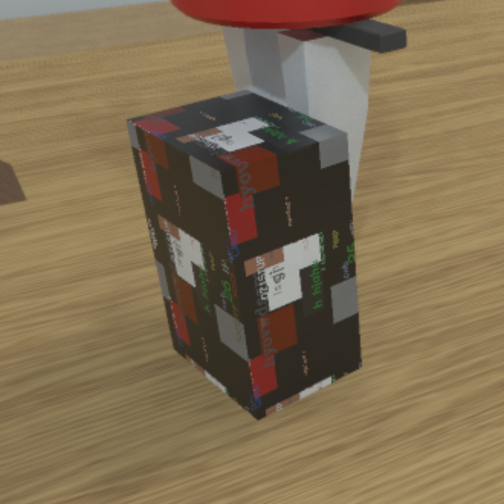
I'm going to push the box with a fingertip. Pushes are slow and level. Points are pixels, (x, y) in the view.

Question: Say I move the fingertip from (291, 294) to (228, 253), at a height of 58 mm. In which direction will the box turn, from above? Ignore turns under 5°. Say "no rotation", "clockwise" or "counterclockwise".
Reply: clockwise
